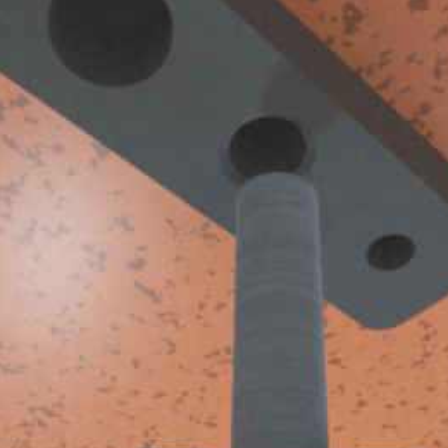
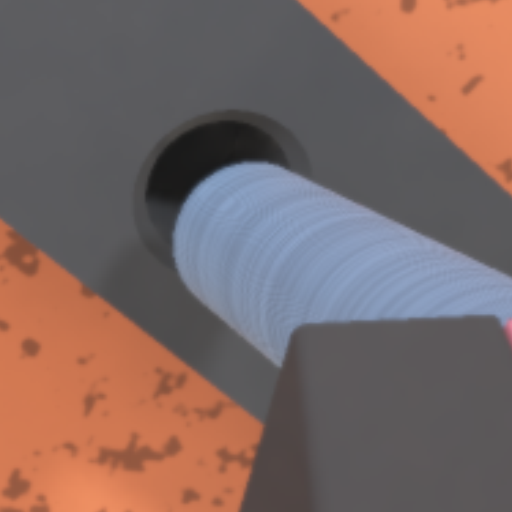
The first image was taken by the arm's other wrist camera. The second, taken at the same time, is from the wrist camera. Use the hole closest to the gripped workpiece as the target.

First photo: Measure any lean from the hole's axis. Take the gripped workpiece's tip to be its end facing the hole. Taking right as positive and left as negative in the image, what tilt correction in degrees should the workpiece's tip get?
-4°
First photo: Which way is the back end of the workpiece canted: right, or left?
It's canted left.
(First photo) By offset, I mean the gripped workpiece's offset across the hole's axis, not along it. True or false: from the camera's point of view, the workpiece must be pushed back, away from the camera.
False
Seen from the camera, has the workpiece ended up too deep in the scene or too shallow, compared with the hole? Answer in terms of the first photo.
Too deep
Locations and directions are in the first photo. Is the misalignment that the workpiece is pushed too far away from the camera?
Yes
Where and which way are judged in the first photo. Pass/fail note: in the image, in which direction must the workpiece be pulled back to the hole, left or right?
Left
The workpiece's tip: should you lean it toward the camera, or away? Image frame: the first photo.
away
